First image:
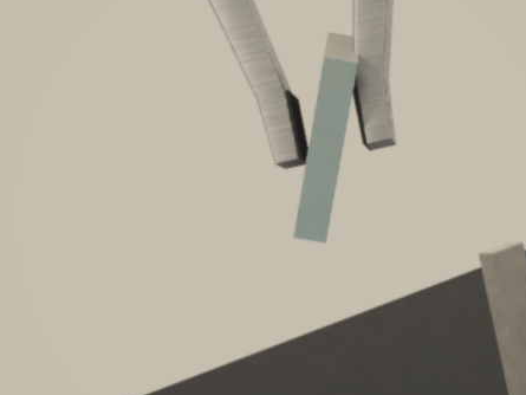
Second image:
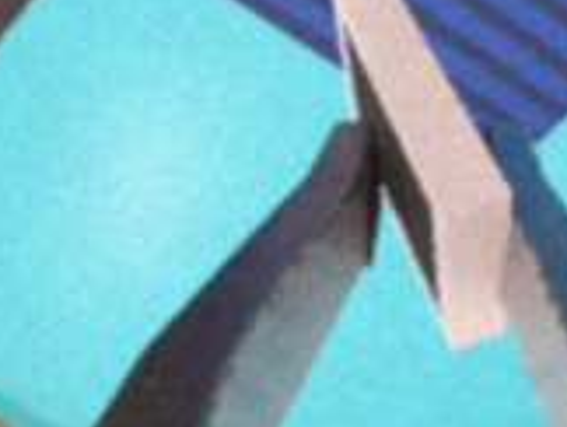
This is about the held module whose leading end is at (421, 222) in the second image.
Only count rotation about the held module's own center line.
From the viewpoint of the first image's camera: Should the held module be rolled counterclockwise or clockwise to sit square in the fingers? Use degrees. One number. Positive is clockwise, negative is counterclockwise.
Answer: -23
